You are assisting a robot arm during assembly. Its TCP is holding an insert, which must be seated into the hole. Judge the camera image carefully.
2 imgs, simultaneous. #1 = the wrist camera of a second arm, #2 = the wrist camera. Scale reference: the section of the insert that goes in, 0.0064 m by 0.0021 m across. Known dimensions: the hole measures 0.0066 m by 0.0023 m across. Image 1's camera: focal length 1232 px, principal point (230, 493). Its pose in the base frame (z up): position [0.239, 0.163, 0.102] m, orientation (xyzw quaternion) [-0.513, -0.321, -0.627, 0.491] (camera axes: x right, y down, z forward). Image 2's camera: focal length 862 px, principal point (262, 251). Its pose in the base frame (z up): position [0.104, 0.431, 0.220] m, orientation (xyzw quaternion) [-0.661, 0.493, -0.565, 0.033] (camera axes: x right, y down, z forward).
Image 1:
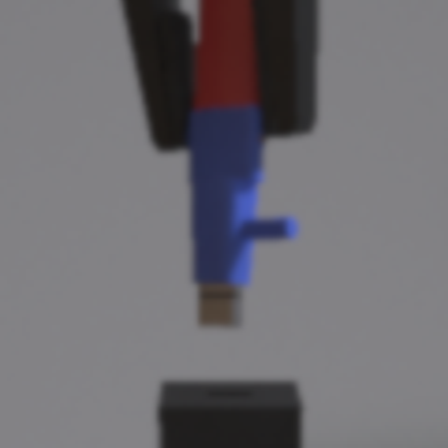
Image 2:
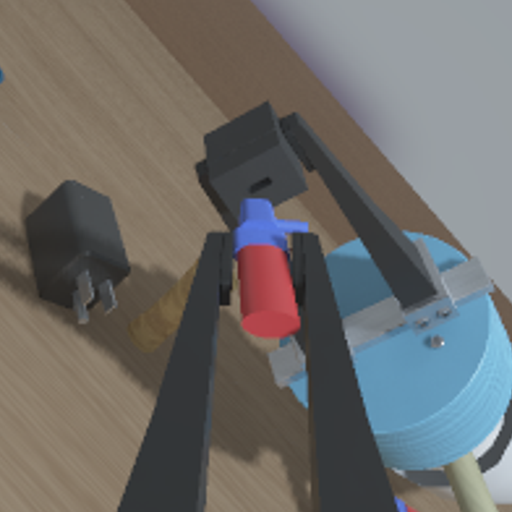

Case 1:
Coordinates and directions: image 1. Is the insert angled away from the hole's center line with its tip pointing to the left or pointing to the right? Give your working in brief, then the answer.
Tip at (219, 327)
30 mm back along its center line: (227, 112)
If it were straight, that would be at (217, 107)
The difference has a component of 9.7 px to the right
At about 7.24 px/mm, that's 9.7 / 7.24 = 1.3 mm
Its back end leans asin(1.3 / 30) = 2° that way, so its tip points to the left
So: Left

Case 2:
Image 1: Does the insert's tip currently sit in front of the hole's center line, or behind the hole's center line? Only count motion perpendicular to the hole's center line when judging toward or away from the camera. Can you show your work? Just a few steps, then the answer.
Image 1: tip at (219, 327), hole at (229, 393)
Image 2: tip at (254, 201), hole at (259, 185)
Let g be the gap along the axis, d the offset away from image 1's camera, and s the offset to the right in image 1
s ≈ -1.4 mm
In image 1 it looks 9.4 mm out along the axis: 0.97 g + 0.24 d = 9.4
In image 2 it looks 3.6 mm out along the axis: 0.55 g - 0.79 d - 0.25 s = 3.6
Solving: g = 9.1 mm, d = 2.2 mm
So: Behind

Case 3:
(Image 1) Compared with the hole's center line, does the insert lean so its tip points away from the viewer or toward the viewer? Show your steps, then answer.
If it were straight, the insert would be seen about 79° from end-on
It's seen about 92° from end-on
Its back end leans 92 - 79 = 13° away from the viewer, so its tip points toward the viewer
So: Toward
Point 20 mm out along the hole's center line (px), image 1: (228, 252)
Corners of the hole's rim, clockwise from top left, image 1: (206, 391), (252, 391), (252, 394), (206, 395)
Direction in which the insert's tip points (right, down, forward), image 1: [-0.04, 0.99, 0.11]
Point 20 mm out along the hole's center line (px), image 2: (269, 232)
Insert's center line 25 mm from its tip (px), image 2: (260, 245)
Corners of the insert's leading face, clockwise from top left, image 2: (241, 196), (267, 199), (266, 207), (240, 204)
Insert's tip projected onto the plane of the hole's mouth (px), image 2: (250, 181)
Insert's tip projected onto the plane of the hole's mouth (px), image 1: (219, 389)

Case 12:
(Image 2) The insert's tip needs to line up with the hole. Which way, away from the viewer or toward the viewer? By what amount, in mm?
1.8 mm away
